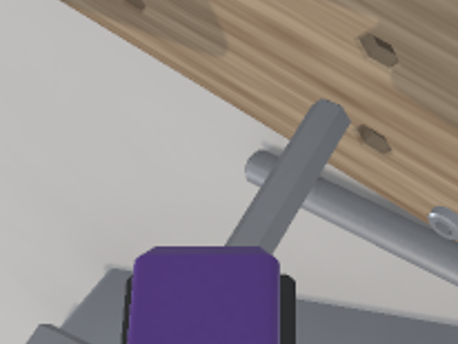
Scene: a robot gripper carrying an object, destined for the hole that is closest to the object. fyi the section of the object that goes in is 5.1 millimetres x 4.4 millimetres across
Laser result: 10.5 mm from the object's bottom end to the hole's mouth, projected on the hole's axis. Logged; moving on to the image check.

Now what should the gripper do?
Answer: Swing the object's tail end 6.8° left and 7.9° to the far side, pivoting on its tip. Move the object 1.1 mm to the far side. Then guide it straight in.
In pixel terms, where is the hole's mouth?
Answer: (377, 52)
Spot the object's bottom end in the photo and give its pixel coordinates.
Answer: (332, 111)
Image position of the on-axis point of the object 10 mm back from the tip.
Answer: (293, 176)
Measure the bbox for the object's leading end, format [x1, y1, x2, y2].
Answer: [313, 97, 351, 126]
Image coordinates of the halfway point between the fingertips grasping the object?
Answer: (215, 317)
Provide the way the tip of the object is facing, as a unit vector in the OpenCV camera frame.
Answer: [0.45, -0.73, 0.51]
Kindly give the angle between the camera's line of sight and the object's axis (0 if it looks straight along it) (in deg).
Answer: 56.7
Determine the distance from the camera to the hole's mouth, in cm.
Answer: 14.2 cm
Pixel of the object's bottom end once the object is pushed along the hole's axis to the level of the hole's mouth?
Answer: (382, 50)
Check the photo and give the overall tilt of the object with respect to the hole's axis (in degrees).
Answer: 10.4
